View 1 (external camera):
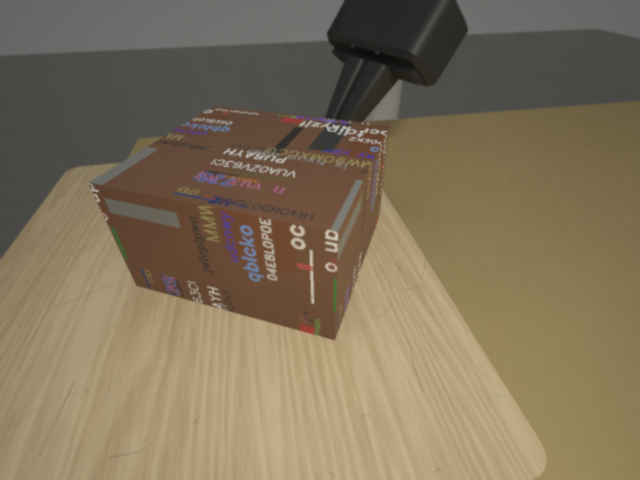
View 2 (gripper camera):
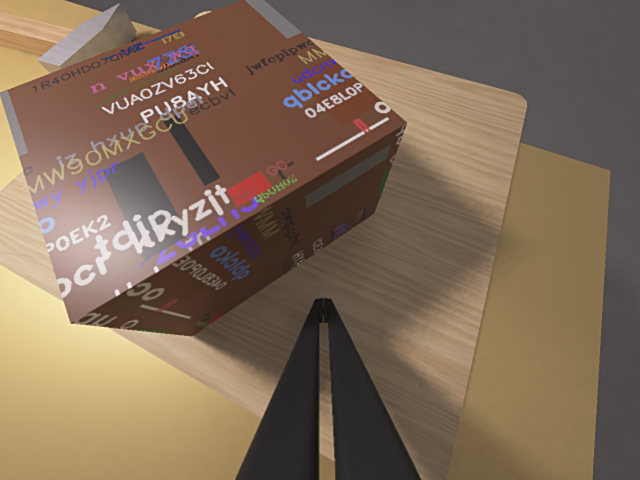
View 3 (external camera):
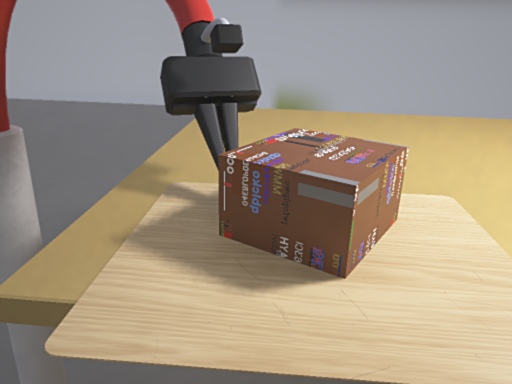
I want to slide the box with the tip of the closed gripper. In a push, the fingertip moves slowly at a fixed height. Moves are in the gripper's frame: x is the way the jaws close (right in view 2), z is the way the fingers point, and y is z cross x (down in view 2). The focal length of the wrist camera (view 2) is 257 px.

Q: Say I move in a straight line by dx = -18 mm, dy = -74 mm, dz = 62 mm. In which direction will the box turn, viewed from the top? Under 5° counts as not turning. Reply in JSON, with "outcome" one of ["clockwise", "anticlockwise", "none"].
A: {"outcome": "anticlockwise"}

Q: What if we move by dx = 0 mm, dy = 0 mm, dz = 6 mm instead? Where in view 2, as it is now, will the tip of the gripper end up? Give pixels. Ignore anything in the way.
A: [323, 297]
